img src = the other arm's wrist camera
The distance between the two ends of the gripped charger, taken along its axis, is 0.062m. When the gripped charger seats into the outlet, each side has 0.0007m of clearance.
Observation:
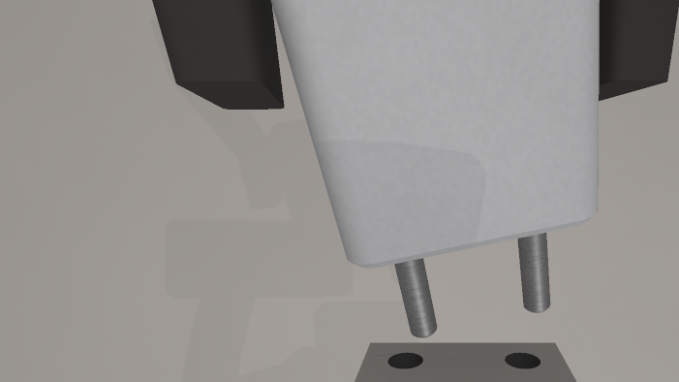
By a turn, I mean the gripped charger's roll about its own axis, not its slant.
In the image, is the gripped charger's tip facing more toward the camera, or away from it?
Away
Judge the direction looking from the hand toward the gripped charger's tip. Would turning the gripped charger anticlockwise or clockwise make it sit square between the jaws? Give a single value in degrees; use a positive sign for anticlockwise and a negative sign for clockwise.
5
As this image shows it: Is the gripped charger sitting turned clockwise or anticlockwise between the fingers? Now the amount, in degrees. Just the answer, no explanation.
Clockwise, 5°
